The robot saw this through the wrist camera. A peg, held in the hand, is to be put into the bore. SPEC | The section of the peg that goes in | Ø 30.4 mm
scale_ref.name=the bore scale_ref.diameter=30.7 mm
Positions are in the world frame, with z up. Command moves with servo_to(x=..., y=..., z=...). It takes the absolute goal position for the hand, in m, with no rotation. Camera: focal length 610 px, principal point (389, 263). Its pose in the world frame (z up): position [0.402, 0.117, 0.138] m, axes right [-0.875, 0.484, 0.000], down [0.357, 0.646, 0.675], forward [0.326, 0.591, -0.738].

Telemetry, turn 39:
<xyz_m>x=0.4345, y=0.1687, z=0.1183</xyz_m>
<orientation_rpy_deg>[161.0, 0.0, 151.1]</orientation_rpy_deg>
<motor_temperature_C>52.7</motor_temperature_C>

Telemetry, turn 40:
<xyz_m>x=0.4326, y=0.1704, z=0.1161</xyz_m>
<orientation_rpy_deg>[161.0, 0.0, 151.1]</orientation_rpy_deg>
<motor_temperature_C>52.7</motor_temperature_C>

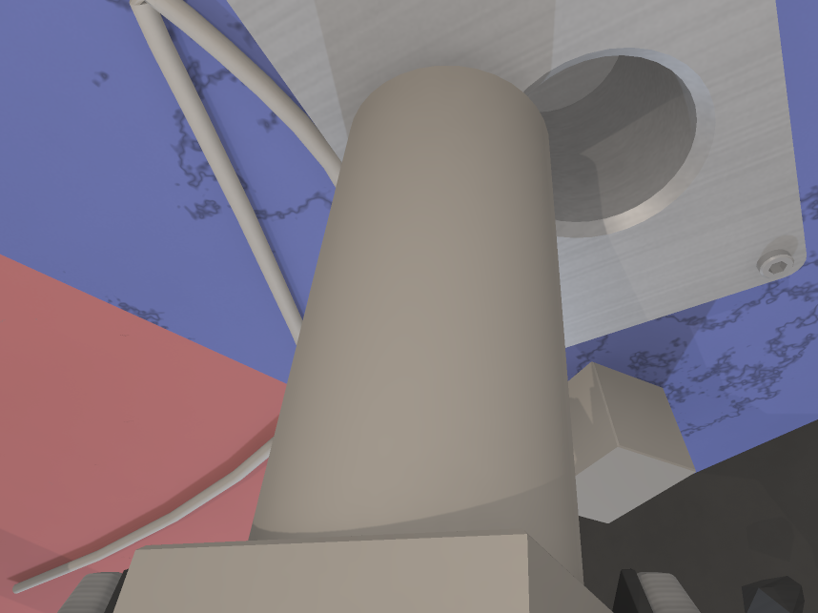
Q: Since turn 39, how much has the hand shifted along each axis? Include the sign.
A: x=-0.0019, y=0.0017, z=-0.0022
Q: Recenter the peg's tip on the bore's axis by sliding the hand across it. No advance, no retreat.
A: servo_to(x=0.4121, y=0.1840, z=0.1161)
